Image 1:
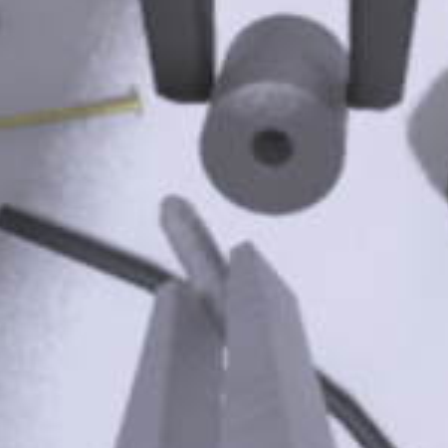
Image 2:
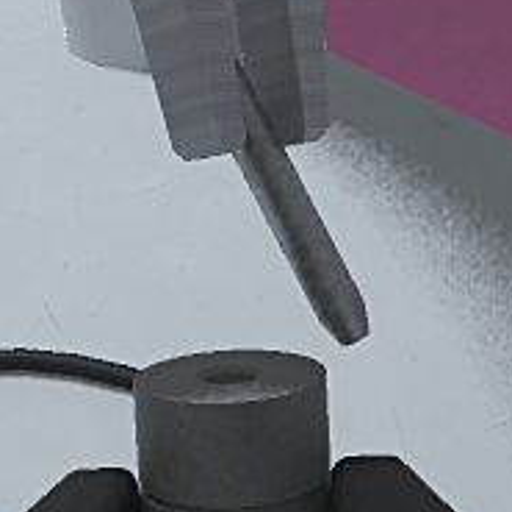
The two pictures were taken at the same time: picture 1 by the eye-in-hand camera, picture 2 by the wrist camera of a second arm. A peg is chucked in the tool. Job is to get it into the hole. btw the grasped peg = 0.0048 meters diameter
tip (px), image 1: (171, 205)
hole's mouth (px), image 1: (271, 150)
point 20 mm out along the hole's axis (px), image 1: (255, 232)
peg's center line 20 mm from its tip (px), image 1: (221, 293)
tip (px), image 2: (355, 338)
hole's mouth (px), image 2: (229, 374)
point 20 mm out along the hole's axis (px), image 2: (216, 156)
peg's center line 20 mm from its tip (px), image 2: (260, 155)
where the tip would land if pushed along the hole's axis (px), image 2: (356, 347)
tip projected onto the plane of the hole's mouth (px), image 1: (172, 202)

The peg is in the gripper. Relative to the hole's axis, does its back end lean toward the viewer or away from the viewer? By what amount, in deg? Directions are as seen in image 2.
away, 2°

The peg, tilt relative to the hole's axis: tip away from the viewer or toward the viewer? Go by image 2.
toward

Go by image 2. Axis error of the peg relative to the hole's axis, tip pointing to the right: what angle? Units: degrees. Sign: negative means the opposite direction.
+25

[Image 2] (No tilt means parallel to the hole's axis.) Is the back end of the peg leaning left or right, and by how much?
Left, 25°

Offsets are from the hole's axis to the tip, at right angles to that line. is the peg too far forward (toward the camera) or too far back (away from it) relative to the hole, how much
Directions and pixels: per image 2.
too far back, 7.8 mm

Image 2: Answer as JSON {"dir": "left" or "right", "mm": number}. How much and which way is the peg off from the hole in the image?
{"dir": "right", "mm": 12.1}

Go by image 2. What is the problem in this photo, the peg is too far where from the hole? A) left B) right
B

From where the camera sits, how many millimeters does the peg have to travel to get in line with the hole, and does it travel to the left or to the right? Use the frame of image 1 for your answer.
10.0 mm, to the right

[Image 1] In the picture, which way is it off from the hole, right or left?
left
